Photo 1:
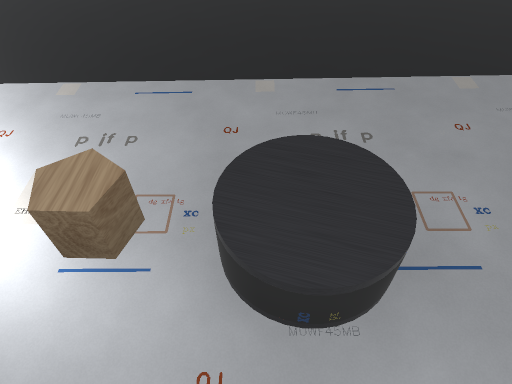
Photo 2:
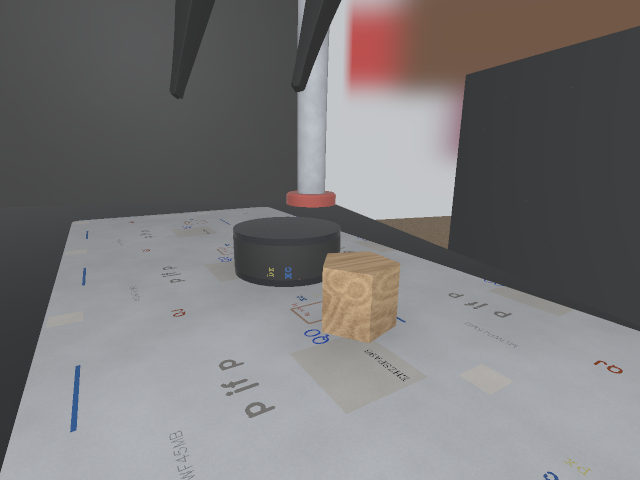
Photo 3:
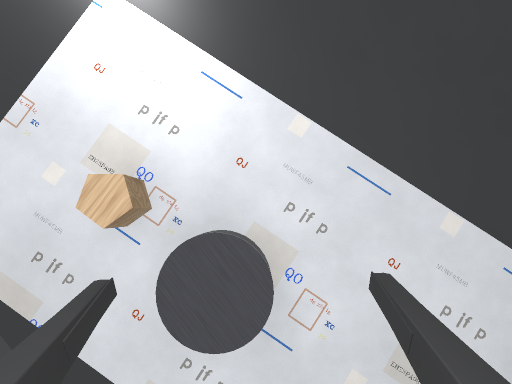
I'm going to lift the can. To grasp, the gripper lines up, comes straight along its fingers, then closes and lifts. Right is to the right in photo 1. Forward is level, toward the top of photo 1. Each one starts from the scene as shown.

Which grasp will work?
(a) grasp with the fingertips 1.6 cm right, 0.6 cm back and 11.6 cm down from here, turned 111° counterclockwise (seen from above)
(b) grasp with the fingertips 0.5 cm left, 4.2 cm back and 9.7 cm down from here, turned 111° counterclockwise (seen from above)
(b)

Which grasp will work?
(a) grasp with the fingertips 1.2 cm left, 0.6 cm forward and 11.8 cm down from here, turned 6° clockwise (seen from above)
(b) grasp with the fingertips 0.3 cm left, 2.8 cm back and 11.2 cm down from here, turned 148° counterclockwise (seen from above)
(b)

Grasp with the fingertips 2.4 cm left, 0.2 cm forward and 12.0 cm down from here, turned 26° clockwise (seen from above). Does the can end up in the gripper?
No

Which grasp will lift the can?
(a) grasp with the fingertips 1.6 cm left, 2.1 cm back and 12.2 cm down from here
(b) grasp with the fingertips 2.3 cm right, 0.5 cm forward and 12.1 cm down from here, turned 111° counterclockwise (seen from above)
(a)

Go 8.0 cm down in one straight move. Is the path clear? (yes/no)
yes

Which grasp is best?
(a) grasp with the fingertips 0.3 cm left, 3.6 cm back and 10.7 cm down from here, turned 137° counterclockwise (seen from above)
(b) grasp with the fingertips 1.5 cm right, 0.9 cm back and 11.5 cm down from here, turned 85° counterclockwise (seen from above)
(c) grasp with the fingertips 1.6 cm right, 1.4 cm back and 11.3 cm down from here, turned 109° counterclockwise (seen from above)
(a)

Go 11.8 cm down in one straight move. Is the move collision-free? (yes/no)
no

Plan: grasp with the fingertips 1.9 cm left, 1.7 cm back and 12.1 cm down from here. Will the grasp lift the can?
Yes

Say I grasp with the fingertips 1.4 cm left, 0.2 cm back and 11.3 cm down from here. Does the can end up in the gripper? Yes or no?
No
